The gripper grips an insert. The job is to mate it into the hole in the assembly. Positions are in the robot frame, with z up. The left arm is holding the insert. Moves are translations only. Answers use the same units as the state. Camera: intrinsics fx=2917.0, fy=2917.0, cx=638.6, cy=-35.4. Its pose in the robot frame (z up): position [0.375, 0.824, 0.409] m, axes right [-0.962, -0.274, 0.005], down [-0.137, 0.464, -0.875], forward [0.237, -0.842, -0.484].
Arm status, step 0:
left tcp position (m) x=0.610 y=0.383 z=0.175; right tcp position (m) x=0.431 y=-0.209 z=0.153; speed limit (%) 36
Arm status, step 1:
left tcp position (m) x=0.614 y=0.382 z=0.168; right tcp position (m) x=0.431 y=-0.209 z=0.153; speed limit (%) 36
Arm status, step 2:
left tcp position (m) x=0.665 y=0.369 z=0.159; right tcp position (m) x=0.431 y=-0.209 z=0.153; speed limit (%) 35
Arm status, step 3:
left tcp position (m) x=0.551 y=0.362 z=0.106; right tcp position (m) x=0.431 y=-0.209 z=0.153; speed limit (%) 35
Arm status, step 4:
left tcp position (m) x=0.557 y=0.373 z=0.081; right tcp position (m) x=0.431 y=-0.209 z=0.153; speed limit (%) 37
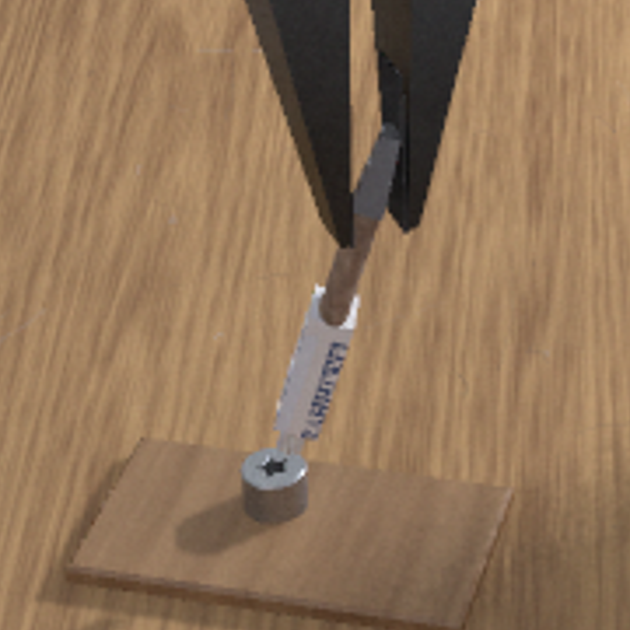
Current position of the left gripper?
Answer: x=0.557 y=0.373 z=0.081
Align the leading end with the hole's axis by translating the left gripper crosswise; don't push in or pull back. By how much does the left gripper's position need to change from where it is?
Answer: x=0.006 y=-0.004 z=0.000
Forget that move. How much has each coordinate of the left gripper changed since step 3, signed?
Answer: x=0.006 y=0.011 z=-0.025
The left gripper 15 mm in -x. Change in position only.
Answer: x=-0.015 y=0.000 z=0.000
